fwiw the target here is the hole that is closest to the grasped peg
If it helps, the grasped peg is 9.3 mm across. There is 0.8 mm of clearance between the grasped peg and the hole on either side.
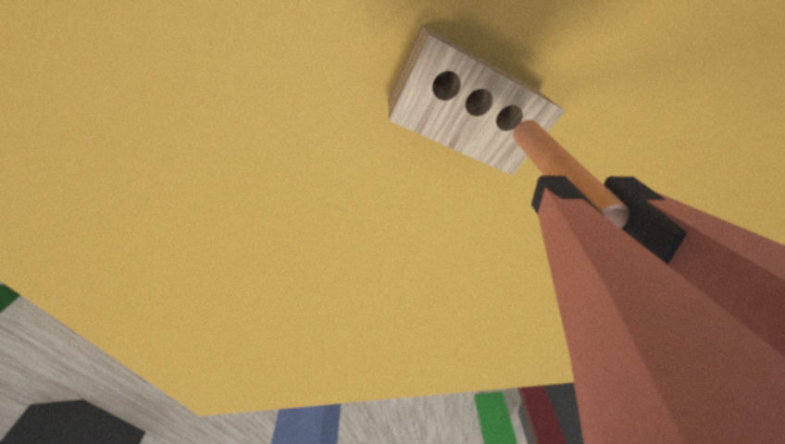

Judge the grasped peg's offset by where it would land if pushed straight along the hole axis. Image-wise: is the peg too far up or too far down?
Too far up
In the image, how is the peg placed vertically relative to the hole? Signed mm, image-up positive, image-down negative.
+1.4 mm
